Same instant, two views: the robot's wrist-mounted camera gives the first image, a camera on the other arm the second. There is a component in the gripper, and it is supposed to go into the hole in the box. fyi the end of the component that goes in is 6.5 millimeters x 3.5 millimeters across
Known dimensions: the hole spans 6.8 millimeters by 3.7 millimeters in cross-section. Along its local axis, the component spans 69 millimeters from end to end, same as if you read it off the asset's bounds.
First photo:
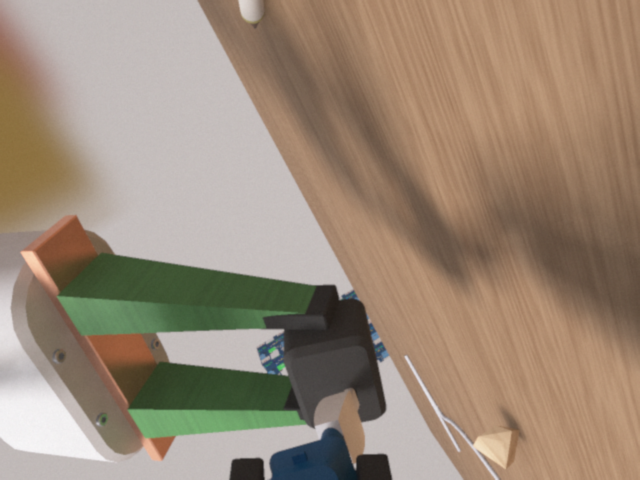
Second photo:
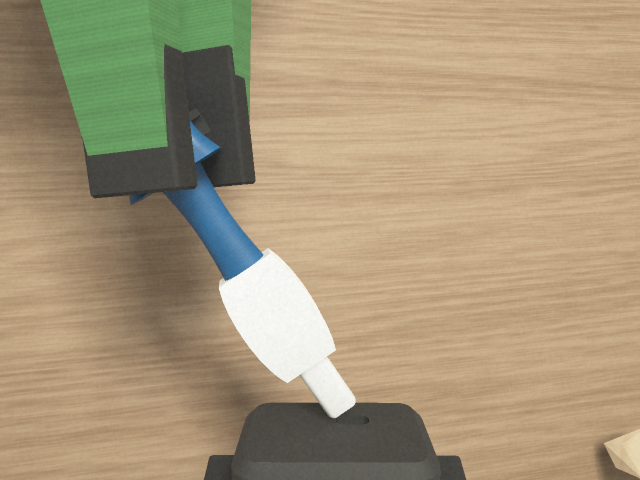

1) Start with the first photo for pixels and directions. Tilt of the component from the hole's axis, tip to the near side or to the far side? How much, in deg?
Far side, 32 deg
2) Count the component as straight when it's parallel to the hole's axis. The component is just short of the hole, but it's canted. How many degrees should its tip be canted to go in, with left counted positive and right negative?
+9°
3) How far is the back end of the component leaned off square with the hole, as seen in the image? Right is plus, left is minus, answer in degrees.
-9°
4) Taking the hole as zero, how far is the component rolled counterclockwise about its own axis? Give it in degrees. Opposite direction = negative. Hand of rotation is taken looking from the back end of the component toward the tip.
9
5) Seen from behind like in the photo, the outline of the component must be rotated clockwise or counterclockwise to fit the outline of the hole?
clockwise
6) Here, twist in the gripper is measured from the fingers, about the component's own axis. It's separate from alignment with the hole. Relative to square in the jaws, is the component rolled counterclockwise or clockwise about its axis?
Counterclockwise
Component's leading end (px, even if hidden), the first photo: (351, 398)
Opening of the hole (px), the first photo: (351, 396)
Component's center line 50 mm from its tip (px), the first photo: (323, 472)
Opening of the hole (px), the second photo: (352, 419)
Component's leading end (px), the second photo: (343, 408)
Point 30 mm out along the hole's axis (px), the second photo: (353, 276)
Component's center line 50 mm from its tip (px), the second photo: (200, 204)
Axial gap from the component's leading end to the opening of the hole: 2.4 mm
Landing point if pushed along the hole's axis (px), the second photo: (343, 419)
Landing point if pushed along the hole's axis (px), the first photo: (351, 392)
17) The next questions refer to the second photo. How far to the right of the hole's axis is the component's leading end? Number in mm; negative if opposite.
-1.9
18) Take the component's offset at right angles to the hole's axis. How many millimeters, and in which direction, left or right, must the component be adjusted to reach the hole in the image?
1.9 mm, right
